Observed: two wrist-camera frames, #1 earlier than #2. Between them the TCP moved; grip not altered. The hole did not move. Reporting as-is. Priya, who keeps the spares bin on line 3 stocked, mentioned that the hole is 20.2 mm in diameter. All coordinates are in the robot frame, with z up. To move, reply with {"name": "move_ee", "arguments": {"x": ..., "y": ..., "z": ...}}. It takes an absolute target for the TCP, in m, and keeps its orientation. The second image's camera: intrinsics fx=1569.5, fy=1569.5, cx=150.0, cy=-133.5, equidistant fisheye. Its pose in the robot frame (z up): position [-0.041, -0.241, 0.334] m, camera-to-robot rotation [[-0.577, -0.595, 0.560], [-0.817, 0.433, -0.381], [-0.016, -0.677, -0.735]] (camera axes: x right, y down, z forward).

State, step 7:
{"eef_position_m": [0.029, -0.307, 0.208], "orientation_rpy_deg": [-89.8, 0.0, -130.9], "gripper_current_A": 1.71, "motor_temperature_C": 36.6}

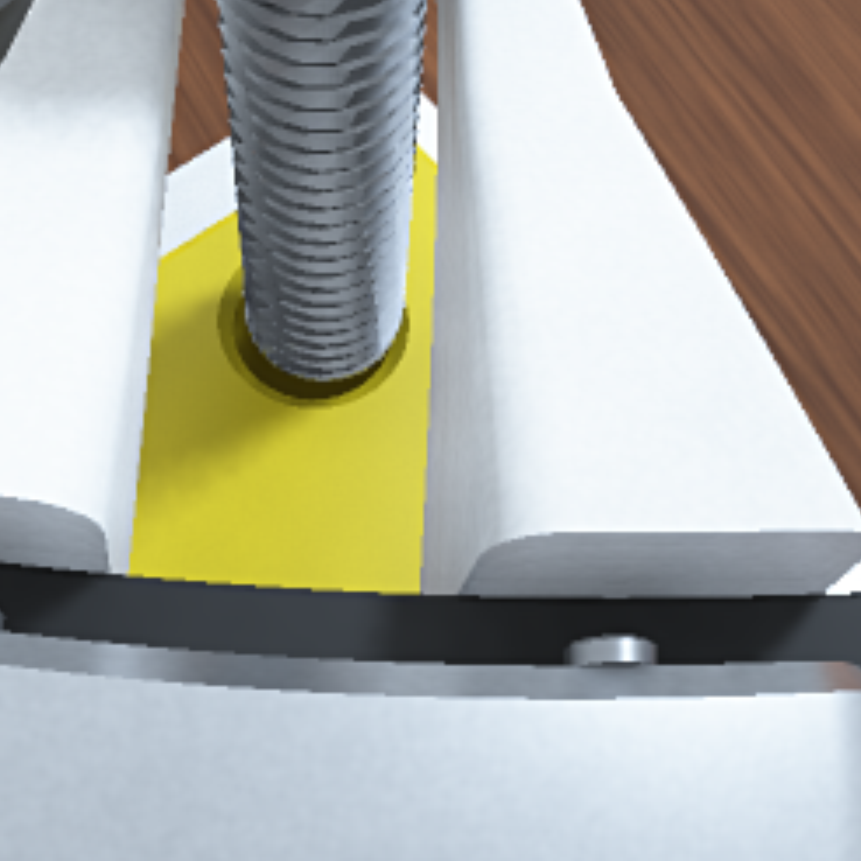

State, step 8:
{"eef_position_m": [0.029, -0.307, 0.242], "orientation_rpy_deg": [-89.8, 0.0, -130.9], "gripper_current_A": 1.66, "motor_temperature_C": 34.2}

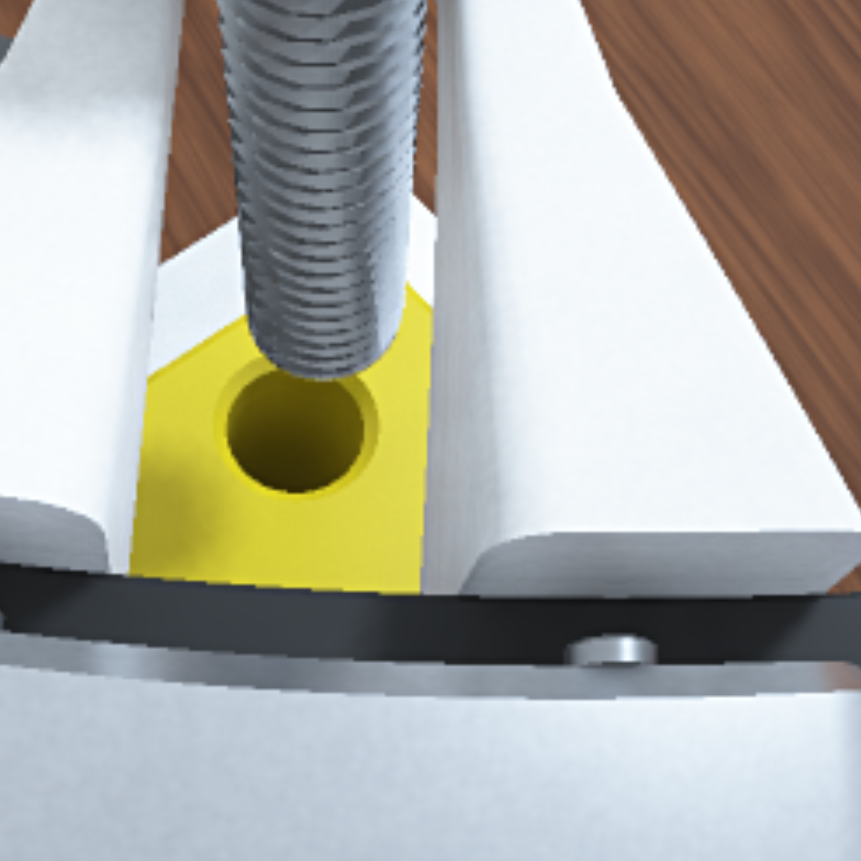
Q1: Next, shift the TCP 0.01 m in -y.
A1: {"name": "move_ee", "arguments": {"x": 0.029, "y": -0.317, "z": 0.242}}
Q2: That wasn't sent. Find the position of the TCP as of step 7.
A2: [0.029, -0.307, 0.208]
